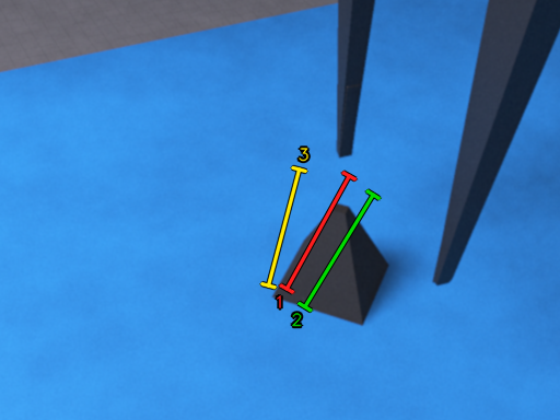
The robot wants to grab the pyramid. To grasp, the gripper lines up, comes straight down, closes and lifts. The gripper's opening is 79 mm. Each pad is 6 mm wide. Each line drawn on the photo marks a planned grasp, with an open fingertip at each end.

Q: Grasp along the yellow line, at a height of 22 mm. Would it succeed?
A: No
